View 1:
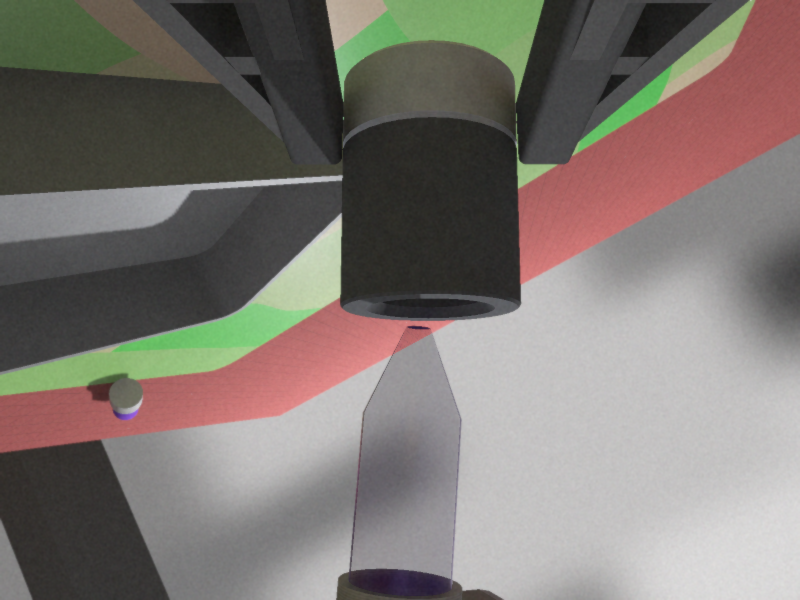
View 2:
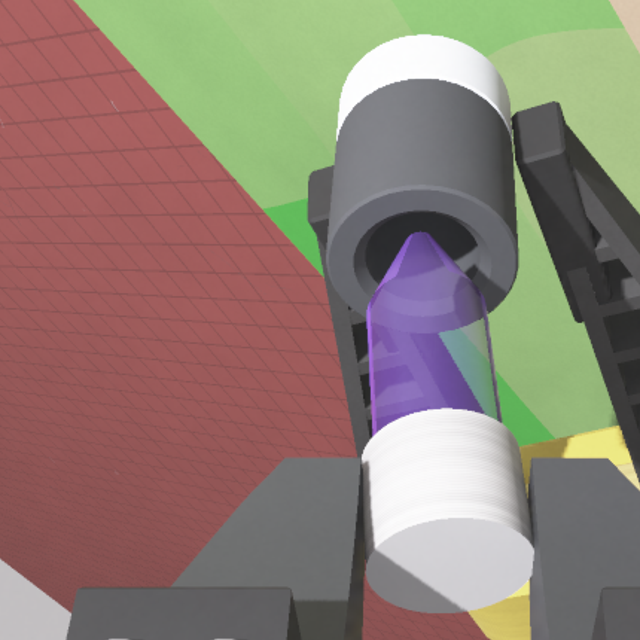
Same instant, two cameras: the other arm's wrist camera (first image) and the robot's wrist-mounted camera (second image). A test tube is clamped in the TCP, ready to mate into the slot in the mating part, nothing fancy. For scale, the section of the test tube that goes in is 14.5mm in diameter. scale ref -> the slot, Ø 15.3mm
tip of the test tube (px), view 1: (418, 327)
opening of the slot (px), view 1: (430, 309)
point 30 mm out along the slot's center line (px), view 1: (431, 530)
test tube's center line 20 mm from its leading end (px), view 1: (408, 465)
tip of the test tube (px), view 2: (419, 243)
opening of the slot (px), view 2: (422, 266)
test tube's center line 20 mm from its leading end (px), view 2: (430, 356)
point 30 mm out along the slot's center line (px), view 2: (419, 441)
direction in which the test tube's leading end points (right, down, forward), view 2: [-0.08, -0.81, 0.59]
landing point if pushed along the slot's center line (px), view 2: (420, 232)
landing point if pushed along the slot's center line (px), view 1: (418, 314)
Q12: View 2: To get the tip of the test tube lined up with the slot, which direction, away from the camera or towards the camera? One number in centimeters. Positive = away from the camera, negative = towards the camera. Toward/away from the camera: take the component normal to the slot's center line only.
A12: 0.6
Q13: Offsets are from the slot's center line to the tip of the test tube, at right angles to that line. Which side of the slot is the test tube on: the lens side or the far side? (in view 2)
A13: the lens side
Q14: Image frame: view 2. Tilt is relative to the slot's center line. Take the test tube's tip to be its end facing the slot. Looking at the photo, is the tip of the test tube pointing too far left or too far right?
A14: It's pointing too far left.
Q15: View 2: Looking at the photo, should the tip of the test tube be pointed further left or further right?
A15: It should be pointed further right.
